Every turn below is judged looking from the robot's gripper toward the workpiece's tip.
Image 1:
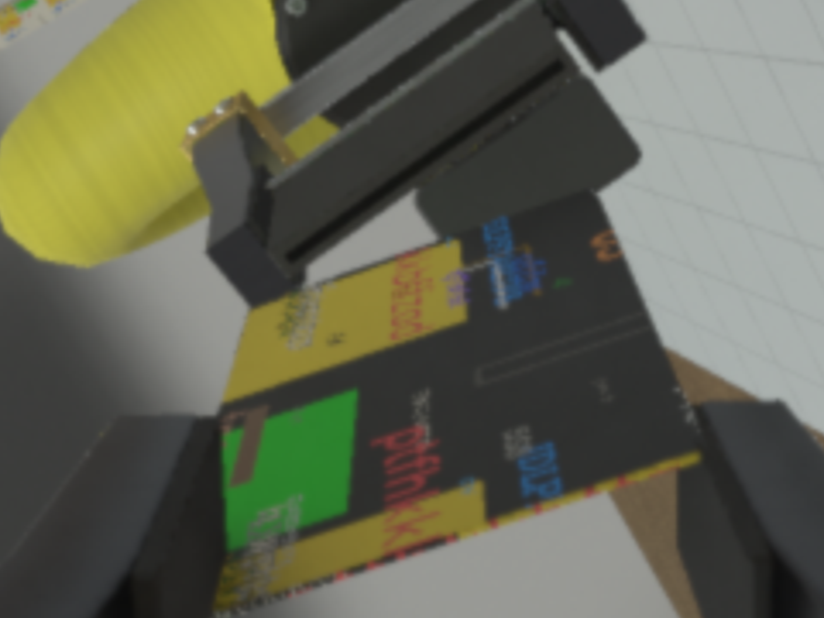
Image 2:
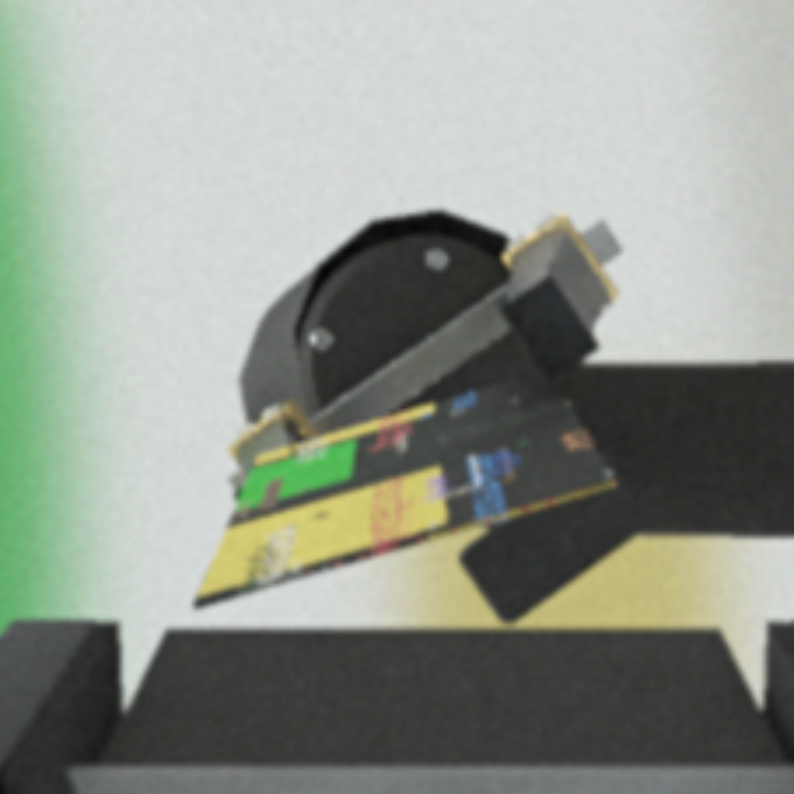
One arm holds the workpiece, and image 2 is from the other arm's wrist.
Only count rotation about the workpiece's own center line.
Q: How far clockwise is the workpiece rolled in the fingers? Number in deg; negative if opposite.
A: -18
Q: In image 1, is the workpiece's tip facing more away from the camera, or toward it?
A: Away
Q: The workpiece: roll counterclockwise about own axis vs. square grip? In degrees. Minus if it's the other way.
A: +18
